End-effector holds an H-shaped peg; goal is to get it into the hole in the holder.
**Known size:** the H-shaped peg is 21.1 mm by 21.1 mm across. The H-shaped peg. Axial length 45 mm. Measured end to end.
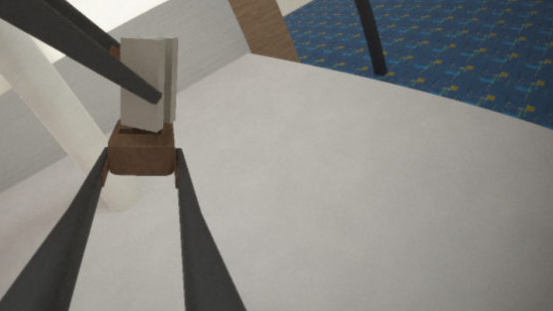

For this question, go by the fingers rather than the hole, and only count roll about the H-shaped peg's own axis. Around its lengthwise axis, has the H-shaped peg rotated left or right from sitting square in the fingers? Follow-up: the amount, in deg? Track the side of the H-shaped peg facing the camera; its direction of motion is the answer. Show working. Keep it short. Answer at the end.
Across its tip, its midline runs from (131, 119) to (166, 126)
Square in the fingers, that would run from (128, 122) to (168, 123)
So it's rolled about 27° left
So: 27° left

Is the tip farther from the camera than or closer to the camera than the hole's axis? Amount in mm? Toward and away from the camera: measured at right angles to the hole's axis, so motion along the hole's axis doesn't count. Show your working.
Tip at (148, 122), hole at (140, 127)
Gap along the axis ≈ 7.0 mm
Pushed straight in, it lands at (148, 135)
Its miss has a component of 8.2 px closer to the camera
Scale that way ≈ 0.61 px/mm
Offset = 8.2 / 0.61 = 13.4 mm
So: 13.4 mm closer

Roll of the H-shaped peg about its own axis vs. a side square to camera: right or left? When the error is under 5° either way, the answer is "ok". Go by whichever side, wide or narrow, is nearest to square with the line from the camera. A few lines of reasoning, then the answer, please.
Across its tip, its midline runs from (131, 119) to (166, 126)
Square to the camera, that would run from (128, 122) to (168, 123)
So it's rolled about 29° left
So: left

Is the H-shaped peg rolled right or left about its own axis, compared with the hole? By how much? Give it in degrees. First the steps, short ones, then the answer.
Across its tip, its midline runs from (131, 119) to (166, 126)
Matched to the hole, that would run from (128, 122) to (168, 123)
So it's rolled about 27° left
So: 27° left
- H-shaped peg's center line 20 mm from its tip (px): (149, 85)
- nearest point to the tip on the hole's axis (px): (140, 115)
